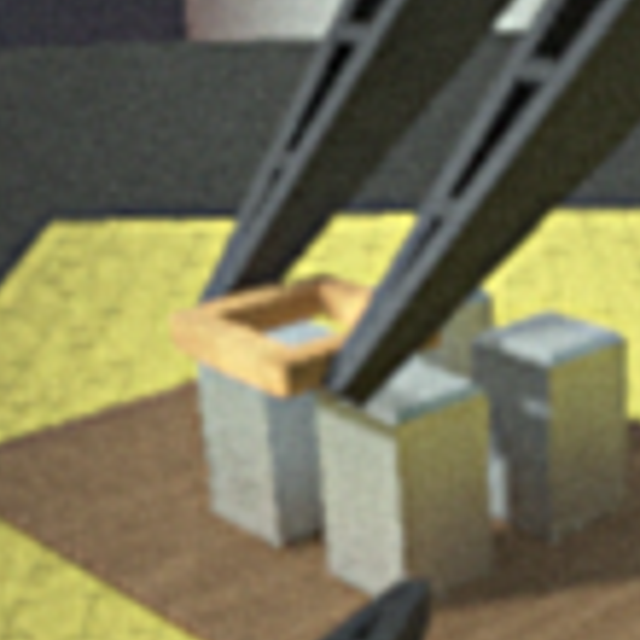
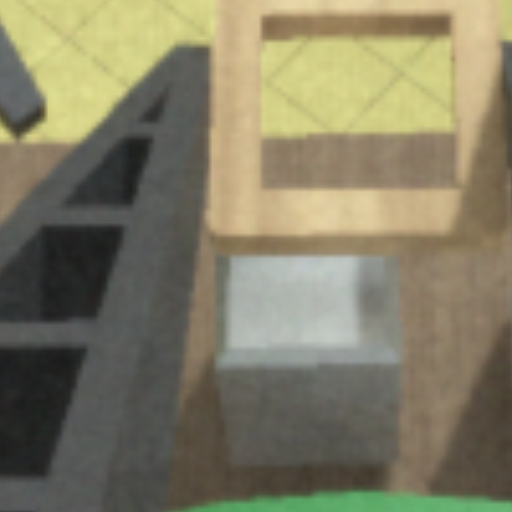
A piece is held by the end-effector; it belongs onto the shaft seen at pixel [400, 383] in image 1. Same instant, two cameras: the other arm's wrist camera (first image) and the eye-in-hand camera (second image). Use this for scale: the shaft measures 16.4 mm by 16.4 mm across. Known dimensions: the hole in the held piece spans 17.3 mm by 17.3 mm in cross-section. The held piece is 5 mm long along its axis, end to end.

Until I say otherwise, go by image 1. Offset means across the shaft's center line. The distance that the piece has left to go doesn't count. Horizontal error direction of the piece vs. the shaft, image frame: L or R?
L
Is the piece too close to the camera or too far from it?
Too close
